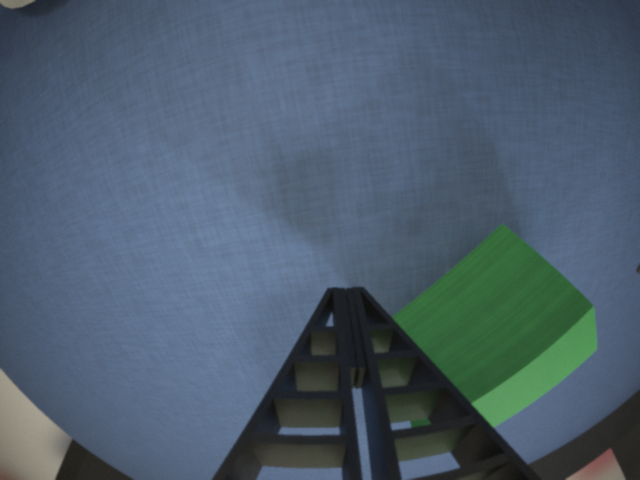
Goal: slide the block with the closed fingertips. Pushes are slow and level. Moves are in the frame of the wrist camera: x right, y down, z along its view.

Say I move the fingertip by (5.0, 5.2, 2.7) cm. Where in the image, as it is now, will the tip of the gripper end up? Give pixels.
(432, 378)

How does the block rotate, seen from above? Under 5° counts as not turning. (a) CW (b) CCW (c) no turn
b
